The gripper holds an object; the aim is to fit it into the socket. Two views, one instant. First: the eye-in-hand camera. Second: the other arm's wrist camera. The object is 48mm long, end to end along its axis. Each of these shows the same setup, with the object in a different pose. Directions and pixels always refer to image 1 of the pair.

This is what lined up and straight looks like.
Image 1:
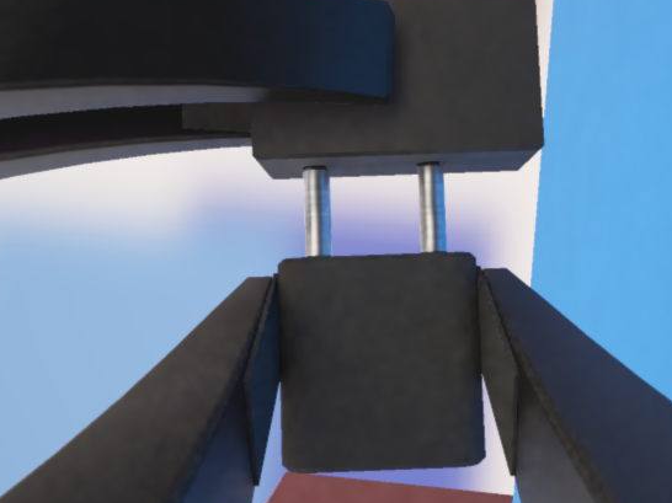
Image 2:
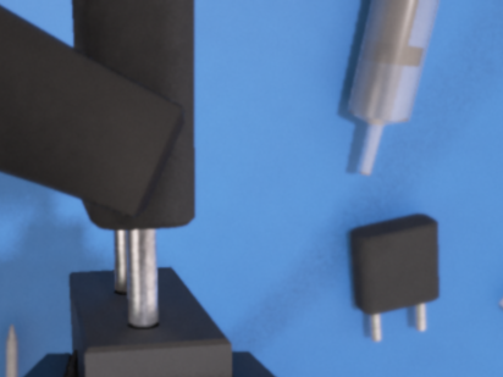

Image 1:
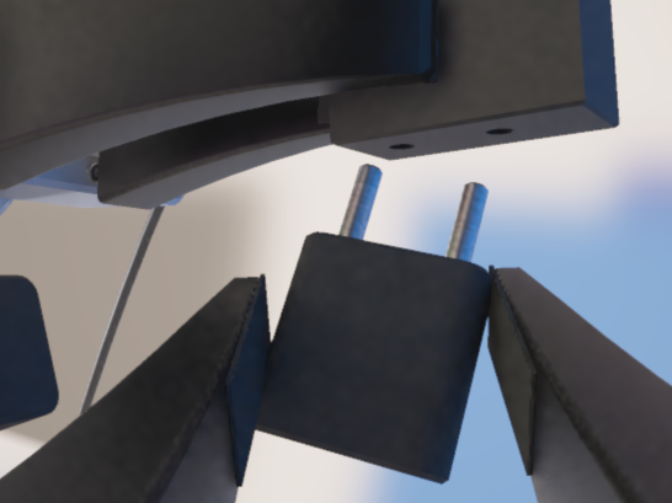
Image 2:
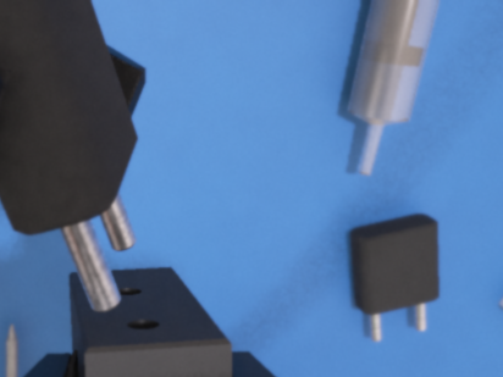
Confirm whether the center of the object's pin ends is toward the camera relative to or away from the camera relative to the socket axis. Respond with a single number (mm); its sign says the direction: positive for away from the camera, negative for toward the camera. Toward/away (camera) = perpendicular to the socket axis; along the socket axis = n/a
-1
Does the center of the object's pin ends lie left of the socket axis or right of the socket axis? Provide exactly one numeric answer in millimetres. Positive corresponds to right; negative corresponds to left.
-5
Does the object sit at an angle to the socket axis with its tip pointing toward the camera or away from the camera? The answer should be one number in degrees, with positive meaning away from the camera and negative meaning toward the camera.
13
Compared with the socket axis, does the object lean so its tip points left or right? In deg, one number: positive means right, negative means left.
17
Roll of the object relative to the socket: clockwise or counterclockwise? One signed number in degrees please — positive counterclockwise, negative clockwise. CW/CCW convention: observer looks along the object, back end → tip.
-17
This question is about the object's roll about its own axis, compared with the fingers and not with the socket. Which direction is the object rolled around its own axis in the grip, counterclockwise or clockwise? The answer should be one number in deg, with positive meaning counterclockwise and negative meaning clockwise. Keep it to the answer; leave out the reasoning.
12
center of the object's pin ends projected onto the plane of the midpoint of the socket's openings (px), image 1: (421, 139)

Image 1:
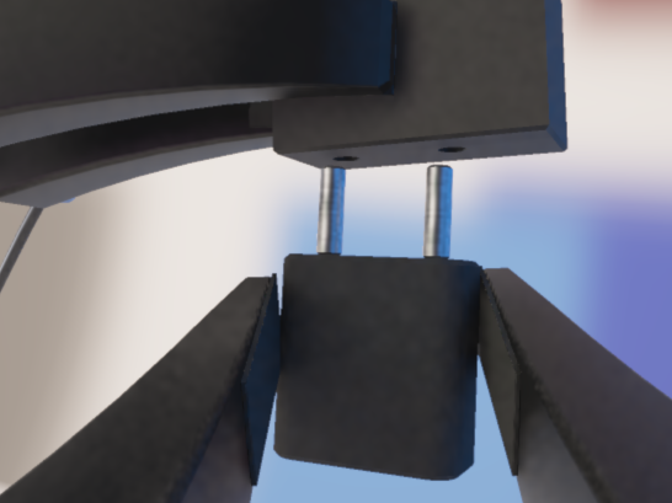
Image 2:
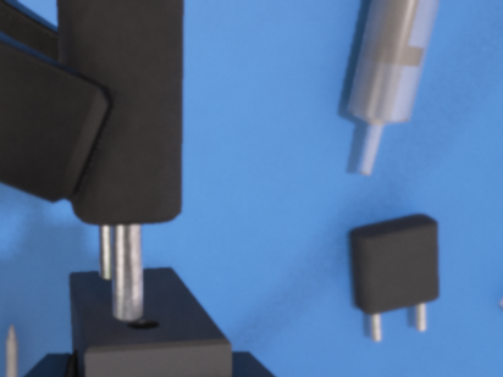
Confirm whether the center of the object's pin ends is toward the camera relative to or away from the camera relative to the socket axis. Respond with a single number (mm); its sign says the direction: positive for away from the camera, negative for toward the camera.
-2
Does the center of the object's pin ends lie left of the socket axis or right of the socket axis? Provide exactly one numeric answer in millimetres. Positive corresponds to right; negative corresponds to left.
-2
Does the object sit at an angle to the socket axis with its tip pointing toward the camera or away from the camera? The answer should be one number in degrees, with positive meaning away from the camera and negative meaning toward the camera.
-2
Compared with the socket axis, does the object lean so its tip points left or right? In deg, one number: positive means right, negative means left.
4
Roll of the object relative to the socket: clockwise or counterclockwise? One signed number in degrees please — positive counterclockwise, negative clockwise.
1
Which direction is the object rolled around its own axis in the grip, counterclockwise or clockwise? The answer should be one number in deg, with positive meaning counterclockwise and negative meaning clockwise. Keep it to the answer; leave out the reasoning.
22
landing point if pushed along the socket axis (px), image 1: (385, 152)

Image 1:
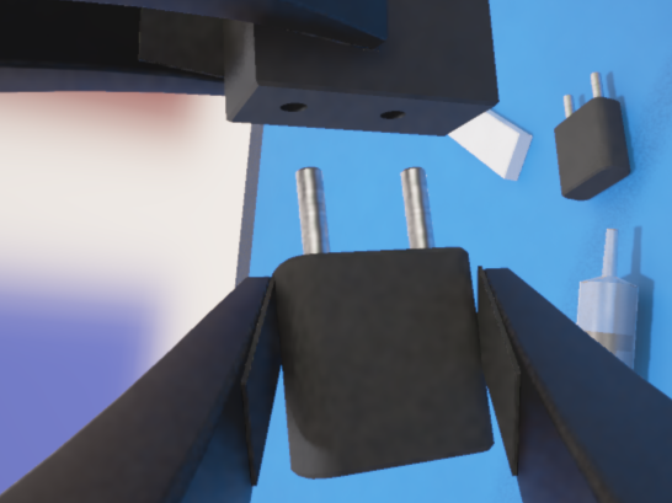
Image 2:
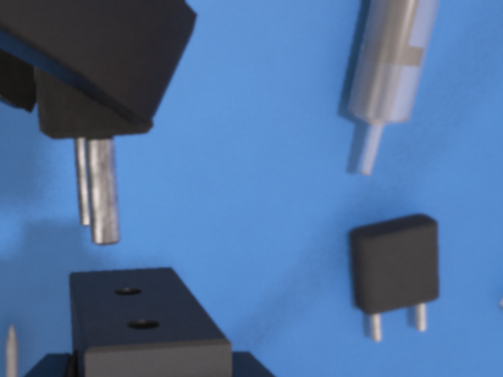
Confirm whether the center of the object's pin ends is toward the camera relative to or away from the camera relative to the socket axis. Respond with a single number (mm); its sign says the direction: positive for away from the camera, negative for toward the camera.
-5
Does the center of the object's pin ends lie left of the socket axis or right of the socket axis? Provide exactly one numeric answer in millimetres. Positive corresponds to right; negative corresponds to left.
2
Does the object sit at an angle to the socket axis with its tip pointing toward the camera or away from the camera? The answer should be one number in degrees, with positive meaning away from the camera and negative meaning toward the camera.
1
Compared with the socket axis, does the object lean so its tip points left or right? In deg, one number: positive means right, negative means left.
-2
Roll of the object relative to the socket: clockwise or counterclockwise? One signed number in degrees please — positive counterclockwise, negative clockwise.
2
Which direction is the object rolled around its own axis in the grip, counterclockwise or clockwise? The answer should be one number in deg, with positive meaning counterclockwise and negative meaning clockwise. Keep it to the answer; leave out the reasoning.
-23
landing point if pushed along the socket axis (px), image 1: (357, 101)

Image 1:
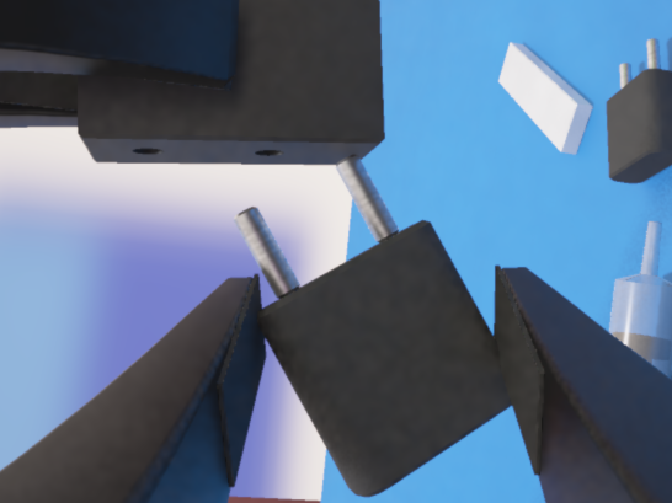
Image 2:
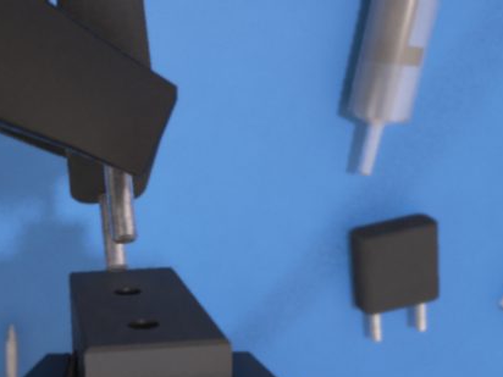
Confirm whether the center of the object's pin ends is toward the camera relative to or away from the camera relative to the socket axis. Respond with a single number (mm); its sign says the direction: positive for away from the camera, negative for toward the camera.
1
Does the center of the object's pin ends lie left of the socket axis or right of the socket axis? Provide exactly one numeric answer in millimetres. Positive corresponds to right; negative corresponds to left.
14
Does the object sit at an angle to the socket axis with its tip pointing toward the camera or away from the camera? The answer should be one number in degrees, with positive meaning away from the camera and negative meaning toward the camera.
-1
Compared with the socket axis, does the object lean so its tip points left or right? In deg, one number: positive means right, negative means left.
-27
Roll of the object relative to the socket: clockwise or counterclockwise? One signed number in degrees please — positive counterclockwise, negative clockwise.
0
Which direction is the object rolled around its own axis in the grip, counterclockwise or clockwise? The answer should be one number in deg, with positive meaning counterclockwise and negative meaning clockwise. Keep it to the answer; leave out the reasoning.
-16
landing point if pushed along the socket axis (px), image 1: (295, 152)

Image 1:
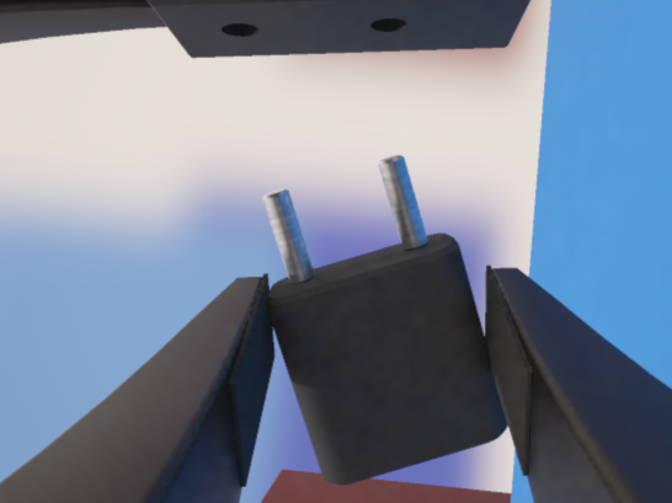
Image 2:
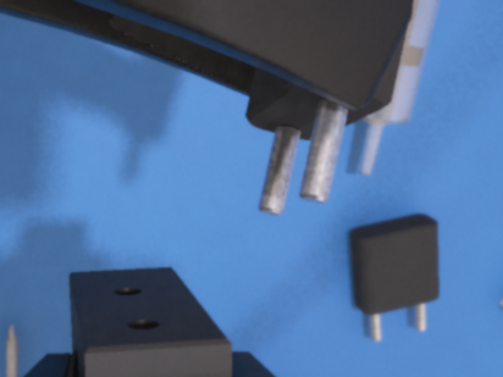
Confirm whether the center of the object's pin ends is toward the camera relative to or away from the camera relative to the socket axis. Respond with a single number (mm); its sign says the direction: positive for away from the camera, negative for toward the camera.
25
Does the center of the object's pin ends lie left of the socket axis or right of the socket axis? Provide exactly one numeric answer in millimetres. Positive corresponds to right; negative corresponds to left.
2
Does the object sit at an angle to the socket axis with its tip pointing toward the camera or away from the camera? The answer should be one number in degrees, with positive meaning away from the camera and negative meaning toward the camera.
-16
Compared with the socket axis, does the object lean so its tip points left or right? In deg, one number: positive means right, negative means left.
-15
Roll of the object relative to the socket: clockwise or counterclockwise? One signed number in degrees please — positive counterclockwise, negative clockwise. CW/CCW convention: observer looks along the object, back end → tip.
0
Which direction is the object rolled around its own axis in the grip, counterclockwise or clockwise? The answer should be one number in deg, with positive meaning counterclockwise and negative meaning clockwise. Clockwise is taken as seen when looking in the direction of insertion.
-2
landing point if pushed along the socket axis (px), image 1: (329, 83)
